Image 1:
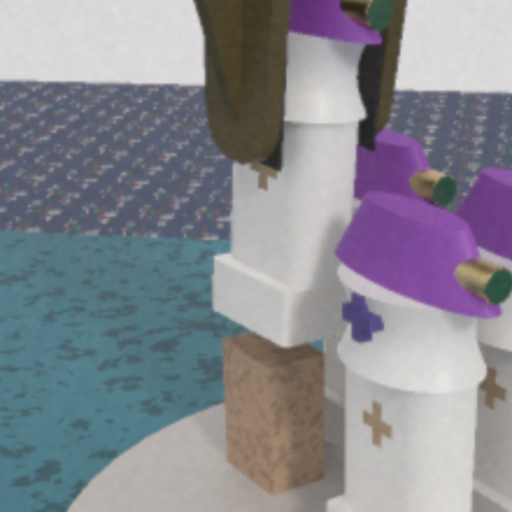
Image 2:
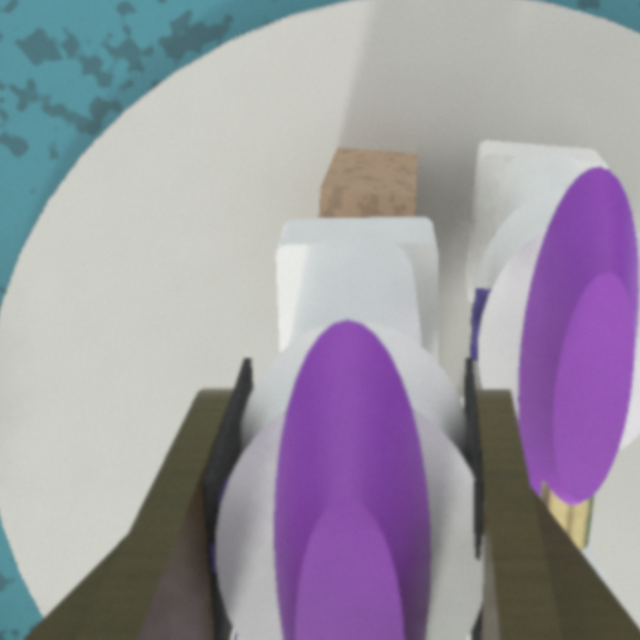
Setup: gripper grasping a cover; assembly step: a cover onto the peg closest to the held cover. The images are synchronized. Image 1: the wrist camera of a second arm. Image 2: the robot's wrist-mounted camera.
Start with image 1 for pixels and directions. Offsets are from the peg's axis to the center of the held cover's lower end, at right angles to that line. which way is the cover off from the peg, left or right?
right

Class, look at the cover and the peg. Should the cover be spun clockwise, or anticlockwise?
clockwise

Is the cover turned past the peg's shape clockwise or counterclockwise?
counterclockwise

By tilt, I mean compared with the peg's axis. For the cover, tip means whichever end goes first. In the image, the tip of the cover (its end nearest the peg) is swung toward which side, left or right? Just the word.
left

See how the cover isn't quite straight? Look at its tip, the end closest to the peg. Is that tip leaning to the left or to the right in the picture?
Left

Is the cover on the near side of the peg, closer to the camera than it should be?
Yes

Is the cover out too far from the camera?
No
